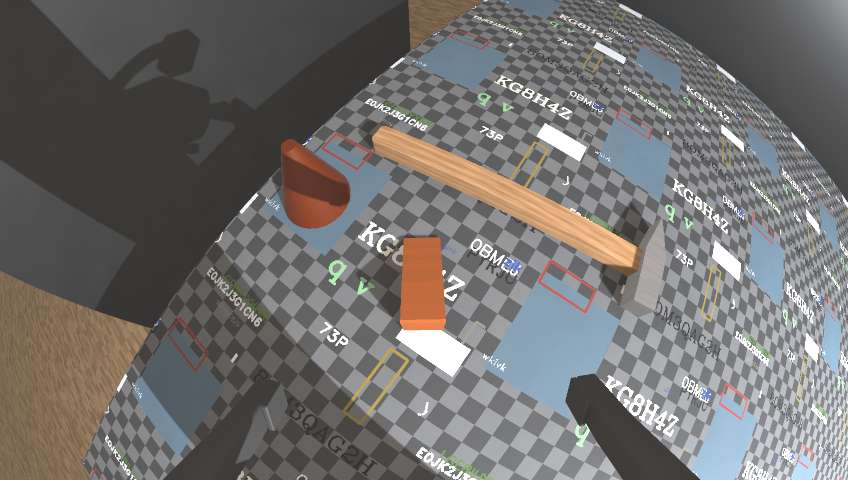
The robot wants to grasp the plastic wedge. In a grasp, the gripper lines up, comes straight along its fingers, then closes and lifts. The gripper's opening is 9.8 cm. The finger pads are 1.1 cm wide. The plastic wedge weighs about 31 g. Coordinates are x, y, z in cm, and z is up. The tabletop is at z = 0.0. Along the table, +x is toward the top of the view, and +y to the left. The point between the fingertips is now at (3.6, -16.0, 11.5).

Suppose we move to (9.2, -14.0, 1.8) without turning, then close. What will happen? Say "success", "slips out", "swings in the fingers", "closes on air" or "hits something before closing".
success

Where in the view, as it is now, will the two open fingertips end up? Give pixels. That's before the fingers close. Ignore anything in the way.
(322, 299) and (471, 298)

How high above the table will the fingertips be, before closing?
1.8 cm
